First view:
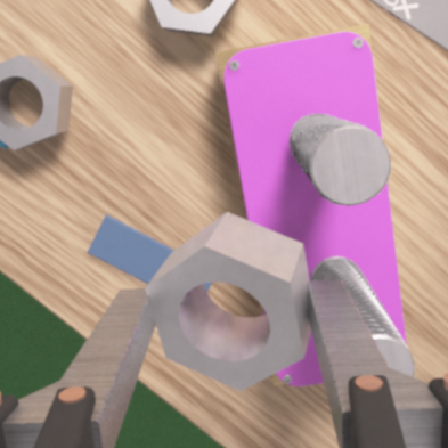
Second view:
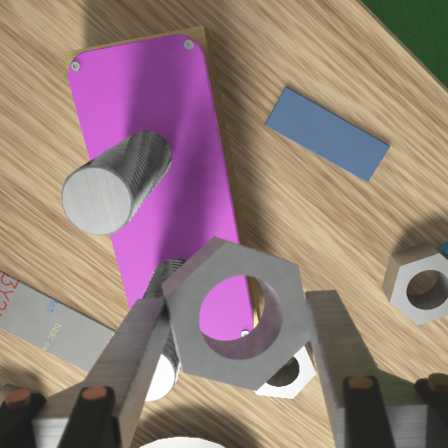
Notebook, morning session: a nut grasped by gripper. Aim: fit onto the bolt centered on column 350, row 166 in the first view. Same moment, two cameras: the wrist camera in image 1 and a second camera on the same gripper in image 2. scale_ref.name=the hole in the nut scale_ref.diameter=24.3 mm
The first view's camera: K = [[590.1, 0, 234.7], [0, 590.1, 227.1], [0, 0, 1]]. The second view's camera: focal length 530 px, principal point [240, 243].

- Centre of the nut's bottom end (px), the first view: [243, 281]
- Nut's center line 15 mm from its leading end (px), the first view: [229, 311]
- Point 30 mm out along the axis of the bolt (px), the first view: [372, 182]
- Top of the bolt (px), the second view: [143, 375]
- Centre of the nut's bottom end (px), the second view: [227, 303]
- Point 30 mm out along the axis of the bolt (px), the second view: [124, 430]
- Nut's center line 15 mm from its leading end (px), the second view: [237, 313]
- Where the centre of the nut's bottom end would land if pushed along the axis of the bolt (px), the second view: [228, 292]
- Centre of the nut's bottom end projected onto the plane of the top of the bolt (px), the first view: [243, 273]
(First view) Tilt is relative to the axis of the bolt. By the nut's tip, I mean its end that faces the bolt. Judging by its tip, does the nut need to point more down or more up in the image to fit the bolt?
down
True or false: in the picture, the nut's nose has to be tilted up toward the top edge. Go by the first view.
False
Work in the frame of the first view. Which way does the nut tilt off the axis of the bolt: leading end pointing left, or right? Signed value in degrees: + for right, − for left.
14
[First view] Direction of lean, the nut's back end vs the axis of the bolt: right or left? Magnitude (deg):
14 deg left
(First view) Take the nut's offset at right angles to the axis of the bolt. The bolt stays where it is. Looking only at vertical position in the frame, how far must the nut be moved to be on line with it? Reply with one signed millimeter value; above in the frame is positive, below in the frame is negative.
+32 mm
